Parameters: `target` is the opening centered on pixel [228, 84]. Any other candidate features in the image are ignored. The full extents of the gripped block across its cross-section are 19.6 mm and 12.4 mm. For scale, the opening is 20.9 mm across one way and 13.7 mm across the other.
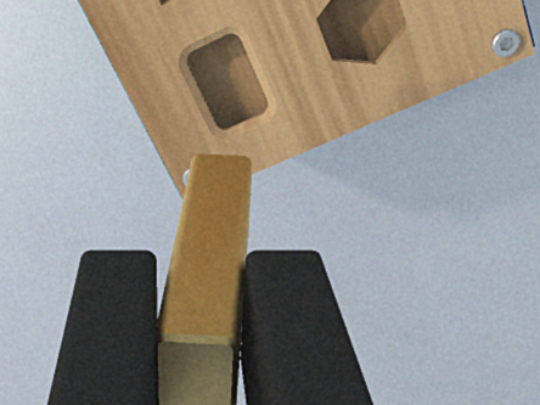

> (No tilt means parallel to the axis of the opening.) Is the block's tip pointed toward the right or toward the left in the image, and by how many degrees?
Toward the right, 3°

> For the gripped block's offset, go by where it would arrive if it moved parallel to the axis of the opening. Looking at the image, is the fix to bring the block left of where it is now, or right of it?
The fix is to bring it right.

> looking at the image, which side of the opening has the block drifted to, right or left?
left

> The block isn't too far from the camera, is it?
Yes, it is.

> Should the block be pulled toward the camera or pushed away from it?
pulled

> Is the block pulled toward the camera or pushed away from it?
pushed

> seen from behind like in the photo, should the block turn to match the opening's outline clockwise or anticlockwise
anticlockwise

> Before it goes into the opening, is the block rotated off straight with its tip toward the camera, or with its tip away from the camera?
It's rotated with its tip toward the camera.

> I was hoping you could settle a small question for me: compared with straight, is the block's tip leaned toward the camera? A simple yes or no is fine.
Yes

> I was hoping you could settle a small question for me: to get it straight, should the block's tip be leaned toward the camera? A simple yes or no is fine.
No
